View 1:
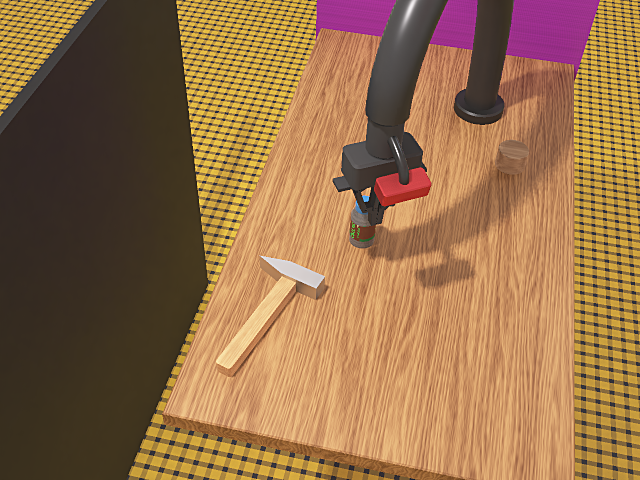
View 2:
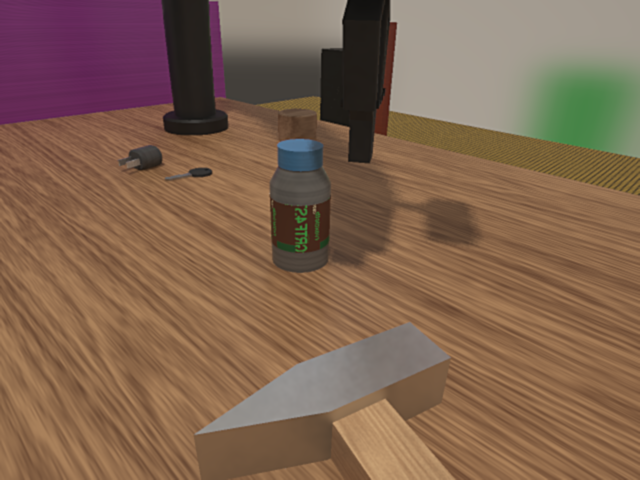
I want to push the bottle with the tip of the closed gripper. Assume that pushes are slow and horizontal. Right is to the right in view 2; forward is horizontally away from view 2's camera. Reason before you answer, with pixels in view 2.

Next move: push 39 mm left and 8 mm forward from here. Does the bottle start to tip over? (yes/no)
Center of mass: [300, 210]
Path: [360, 158] to [296, 153]
The push is 74 mm up, and the edge of the base is 19 mm past the center of mass.
Tipping takes table friction over about 0.3, and most tables have more.
Answer: yes
